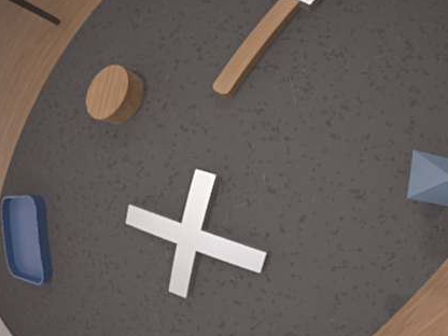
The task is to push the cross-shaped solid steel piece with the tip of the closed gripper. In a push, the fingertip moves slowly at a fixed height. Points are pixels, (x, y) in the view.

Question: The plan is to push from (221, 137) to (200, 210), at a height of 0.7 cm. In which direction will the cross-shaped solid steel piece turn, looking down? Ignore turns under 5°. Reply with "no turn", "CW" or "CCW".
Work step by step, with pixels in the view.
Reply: In the view, it goes mostly down.
The center of mass is at (191, 235).
The push's line passes through the center of mass.
Pushing down, through the center of mass, slides it with almost no turn.
Answer: no turn
